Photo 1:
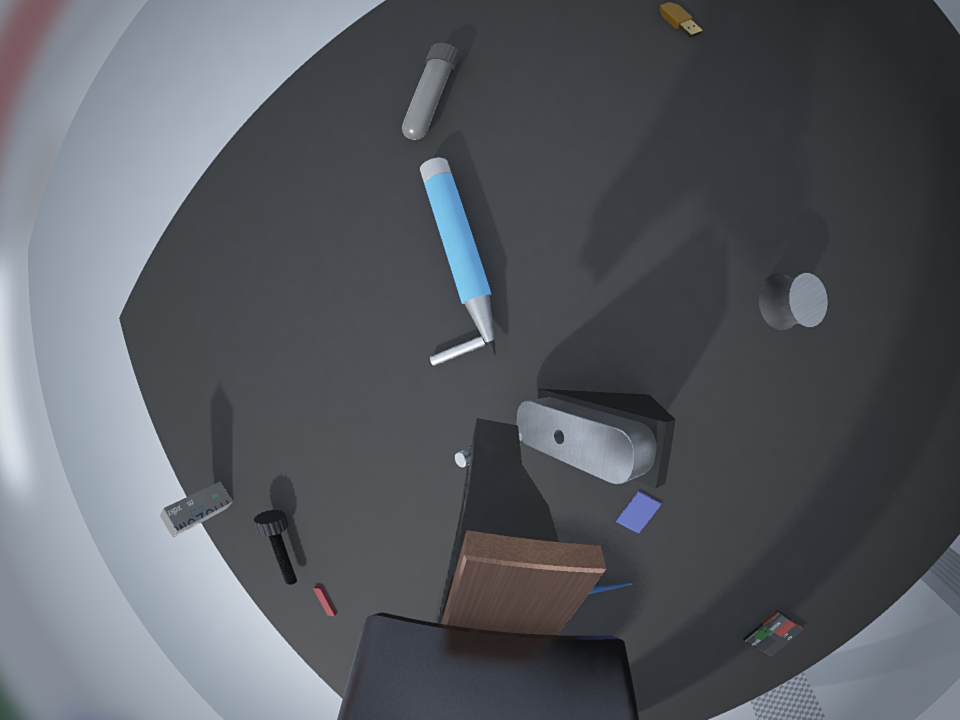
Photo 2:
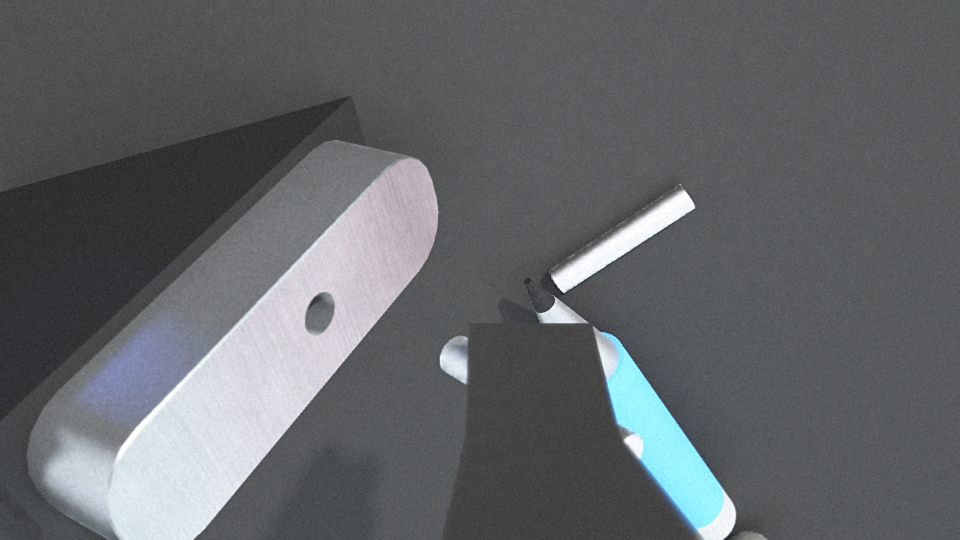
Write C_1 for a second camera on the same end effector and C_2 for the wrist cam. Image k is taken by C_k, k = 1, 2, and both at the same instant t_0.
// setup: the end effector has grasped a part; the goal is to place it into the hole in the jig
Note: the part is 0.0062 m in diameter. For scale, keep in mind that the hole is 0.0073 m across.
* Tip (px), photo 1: (516, 435)
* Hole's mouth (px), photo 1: (559, 436)
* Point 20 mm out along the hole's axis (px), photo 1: (525, 443)
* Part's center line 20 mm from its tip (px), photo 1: (485, 449)
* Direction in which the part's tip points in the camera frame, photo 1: [0.71, -0.14, 0.69]
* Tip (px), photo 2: (453, 353)
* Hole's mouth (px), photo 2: (320, 313)
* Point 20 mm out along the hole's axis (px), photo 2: (422, 348)
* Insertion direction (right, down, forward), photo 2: [-0.85, -0.24, 0.47]
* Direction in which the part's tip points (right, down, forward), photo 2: [-0.68, -0.33, 0.65]
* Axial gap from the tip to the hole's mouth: 23 mm
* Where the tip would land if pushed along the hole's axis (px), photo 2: (338, 314)
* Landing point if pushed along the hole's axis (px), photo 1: (554, 428)
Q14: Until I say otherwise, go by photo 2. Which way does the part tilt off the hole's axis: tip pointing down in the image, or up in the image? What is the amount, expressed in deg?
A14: 9° up
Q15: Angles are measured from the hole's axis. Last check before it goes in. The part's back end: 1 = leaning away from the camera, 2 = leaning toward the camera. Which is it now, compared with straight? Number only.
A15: 2
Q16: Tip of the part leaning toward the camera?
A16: No
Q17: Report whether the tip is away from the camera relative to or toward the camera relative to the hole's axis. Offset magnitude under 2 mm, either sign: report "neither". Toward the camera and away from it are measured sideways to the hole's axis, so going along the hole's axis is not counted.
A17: Away
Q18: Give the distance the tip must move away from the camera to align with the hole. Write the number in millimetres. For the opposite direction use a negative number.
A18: -5
